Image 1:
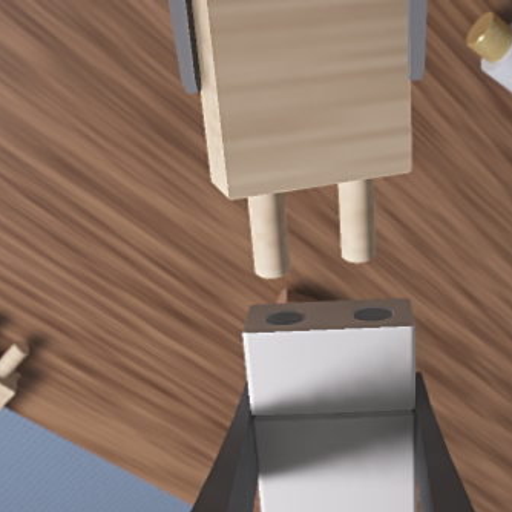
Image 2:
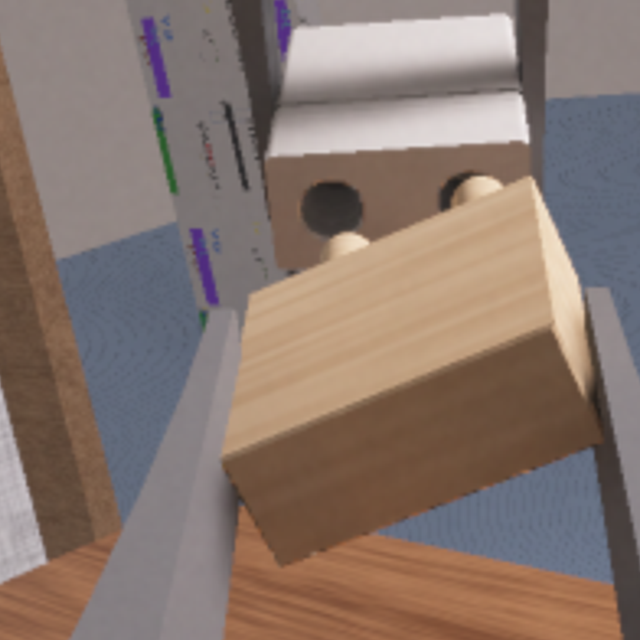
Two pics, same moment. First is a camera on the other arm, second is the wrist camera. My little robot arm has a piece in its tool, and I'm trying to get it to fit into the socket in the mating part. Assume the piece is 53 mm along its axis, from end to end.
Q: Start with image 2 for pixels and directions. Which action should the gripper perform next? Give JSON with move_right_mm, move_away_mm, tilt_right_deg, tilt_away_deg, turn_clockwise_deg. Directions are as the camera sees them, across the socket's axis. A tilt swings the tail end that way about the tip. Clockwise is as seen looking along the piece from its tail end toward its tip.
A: {"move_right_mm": -1.5, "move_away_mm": 1.6, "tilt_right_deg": 0, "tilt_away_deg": 2, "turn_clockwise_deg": 21}
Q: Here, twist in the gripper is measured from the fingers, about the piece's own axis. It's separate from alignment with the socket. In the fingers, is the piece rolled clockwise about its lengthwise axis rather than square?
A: no
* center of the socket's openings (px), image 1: (328, 314)
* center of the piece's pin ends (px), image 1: (316, 265)
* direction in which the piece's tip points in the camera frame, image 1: [0.06, 0.88, 0.47]
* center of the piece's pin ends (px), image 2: (413, 229)
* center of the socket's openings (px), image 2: (400, 206)
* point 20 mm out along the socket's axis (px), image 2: (399, 277)
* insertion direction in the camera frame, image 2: [0.02, -0.48, 0.88]
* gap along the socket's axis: 10.3 mm
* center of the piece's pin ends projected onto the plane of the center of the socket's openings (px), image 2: (413, 194)
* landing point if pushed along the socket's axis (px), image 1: (319, 318)
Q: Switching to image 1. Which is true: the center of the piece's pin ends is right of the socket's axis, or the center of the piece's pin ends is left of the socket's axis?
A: left
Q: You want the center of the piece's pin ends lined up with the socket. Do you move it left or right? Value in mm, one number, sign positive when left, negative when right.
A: -1.7
